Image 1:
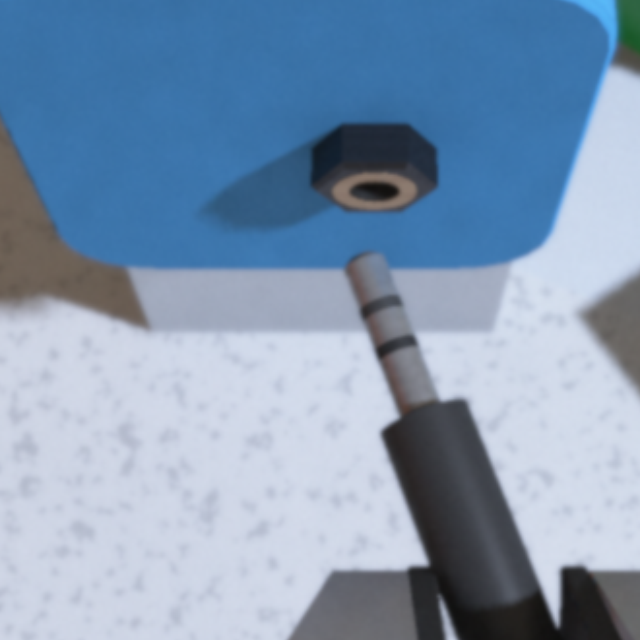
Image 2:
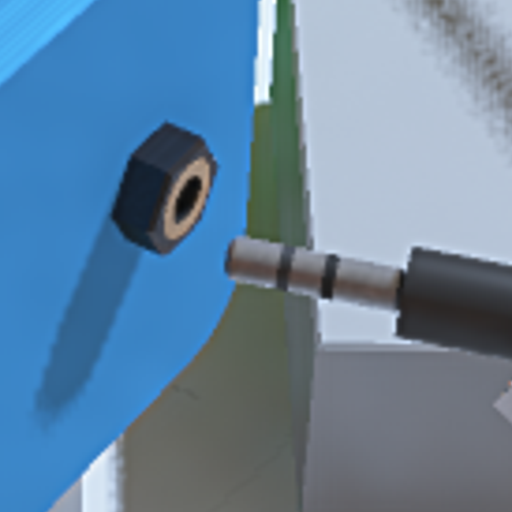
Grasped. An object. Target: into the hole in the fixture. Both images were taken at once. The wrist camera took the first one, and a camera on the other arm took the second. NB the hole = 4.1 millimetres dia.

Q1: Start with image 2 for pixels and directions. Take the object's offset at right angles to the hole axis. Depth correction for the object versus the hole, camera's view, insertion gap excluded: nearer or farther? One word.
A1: nearer
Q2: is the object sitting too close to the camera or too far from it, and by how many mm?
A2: too far from the camera, 1.4 mm
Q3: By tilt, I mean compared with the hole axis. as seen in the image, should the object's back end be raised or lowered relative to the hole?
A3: it should be lowered.
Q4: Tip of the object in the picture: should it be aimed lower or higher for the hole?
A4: higher
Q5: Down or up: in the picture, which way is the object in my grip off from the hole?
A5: down
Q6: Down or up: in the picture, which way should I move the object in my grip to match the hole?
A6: up
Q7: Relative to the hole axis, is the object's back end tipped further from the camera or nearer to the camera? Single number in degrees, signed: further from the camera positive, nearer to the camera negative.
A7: 15
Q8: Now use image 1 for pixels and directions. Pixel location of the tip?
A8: (361, 258)
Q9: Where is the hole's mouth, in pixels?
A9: (374, 191)
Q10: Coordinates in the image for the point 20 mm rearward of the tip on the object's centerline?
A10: (451, 491)
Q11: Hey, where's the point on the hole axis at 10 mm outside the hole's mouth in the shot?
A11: (375, 309)
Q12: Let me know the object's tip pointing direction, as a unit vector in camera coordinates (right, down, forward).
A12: [-0.34, -0.88, 0.34]
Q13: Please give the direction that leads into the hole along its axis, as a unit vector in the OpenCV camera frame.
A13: [0.00, -0.92, 0.39]
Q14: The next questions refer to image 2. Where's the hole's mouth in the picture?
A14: (186, 199)
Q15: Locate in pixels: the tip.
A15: (227, 256)
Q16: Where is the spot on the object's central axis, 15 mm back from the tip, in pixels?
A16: (417, 294)
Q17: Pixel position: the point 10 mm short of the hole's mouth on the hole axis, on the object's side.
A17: (296, 248)
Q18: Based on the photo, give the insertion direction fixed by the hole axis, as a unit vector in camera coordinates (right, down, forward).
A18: [-0.82, -0.38, 0.43]
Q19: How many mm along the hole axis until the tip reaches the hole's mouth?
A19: 4.6 mm
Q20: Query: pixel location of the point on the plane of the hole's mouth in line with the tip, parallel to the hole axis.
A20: (178, 234)
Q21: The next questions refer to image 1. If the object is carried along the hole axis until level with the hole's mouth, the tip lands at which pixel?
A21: (361, 206)
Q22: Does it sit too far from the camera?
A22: Yes.
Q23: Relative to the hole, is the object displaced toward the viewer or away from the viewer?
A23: Away from the viewer
